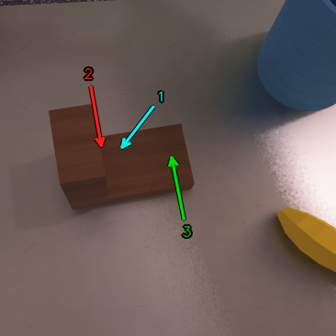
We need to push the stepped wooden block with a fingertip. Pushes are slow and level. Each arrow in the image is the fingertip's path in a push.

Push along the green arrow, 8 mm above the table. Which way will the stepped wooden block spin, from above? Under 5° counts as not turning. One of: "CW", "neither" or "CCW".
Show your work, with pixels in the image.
The push goes from (183, 219) to (171, 157).
In the image, it goes mostly up.
The center of mass is at (104, 162). Projected to the push's height, it's at (105, 169).
The push's line passes right of the center of mass.
Pushing up, right of the center of mass, turns it counterclockwise.
Answer: CCW
